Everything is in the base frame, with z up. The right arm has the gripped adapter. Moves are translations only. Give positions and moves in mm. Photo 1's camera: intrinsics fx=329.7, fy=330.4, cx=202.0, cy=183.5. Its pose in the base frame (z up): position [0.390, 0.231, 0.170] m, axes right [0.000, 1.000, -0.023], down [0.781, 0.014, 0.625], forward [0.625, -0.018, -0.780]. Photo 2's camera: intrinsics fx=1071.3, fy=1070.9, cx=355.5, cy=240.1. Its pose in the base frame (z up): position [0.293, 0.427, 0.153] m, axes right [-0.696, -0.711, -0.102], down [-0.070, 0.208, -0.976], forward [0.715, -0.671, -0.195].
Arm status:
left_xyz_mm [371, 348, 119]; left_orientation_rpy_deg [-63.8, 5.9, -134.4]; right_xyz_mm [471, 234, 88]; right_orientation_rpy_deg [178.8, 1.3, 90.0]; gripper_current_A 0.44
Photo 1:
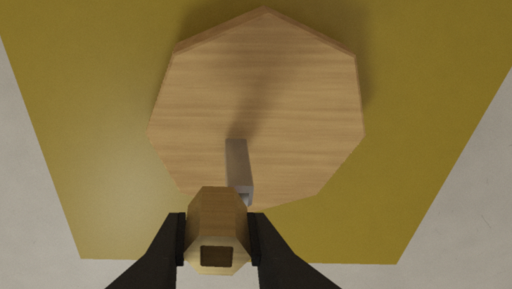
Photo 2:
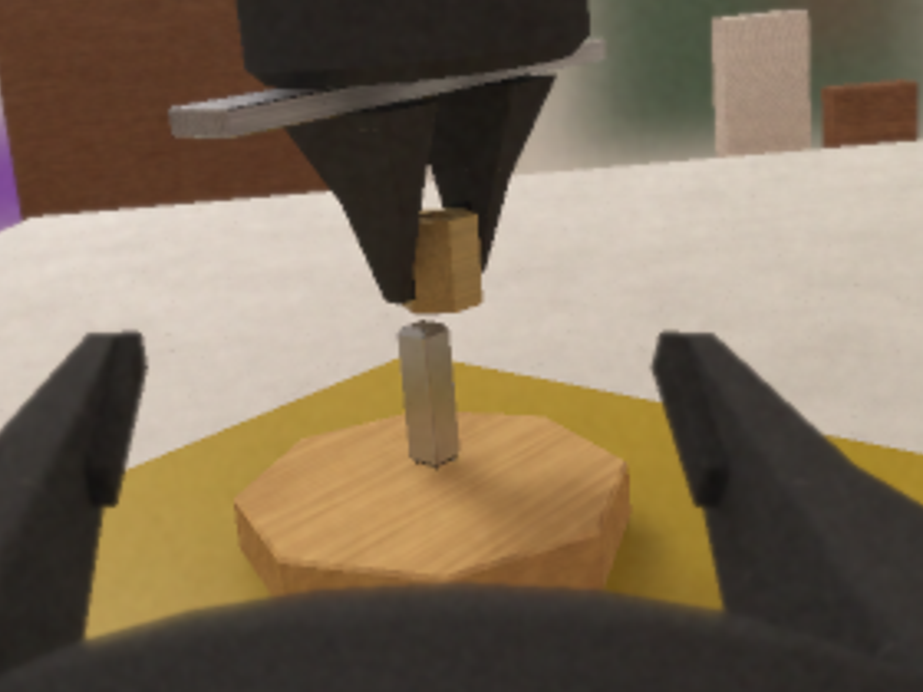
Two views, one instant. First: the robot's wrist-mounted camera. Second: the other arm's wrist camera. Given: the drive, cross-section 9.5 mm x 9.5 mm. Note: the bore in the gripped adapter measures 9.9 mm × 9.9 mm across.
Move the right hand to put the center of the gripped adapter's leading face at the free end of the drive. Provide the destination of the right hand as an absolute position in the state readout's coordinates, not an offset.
[470, 242, 85]
